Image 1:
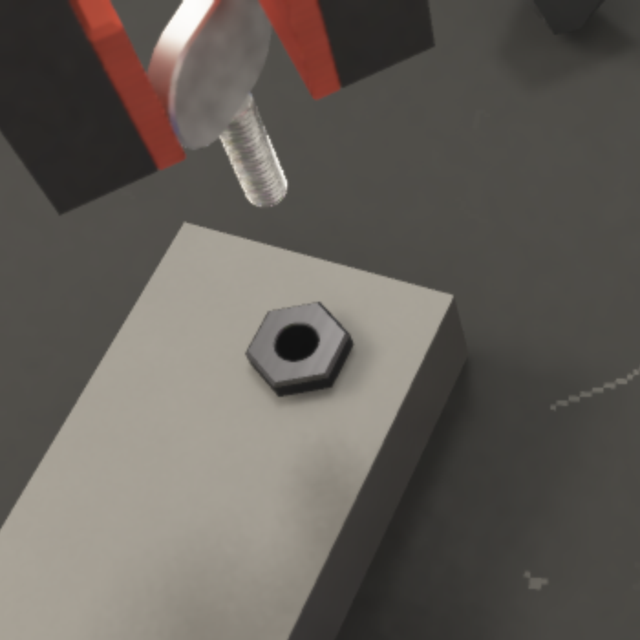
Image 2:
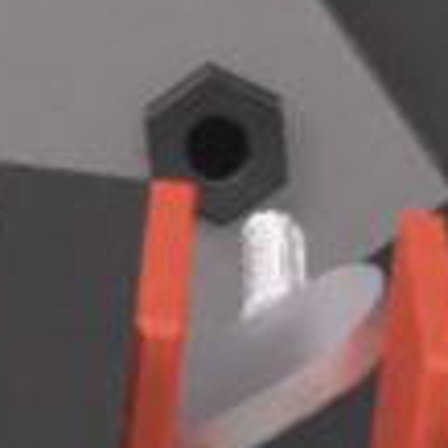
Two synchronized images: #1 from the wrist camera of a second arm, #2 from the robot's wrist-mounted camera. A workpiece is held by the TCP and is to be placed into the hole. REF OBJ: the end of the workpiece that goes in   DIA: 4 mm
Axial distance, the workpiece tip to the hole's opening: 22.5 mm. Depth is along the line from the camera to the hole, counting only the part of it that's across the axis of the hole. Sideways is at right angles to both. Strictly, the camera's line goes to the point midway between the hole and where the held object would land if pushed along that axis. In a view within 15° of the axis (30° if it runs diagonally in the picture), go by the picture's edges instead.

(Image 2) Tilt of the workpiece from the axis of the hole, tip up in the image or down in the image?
up
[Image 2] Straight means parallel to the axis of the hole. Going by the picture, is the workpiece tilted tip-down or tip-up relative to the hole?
tip-up
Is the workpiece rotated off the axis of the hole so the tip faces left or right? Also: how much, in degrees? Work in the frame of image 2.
1° right
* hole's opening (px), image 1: (296, 341)
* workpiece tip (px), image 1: (267, 190)
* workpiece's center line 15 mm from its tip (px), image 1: (221, 82)
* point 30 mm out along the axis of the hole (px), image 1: (208, 151)
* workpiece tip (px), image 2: (271, 241)
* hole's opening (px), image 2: (216, 149)
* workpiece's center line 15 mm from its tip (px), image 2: (275, 344)
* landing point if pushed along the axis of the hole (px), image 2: (262, 153)
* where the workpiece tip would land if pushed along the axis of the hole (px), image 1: (324, 327)
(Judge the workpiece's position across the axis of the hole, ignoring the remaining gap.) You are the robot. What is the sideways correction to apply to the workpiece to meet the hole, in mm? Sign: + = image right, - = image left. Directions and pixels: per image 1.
-3.4 mm
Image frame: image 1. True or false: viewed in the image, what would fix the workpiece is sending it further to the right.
False
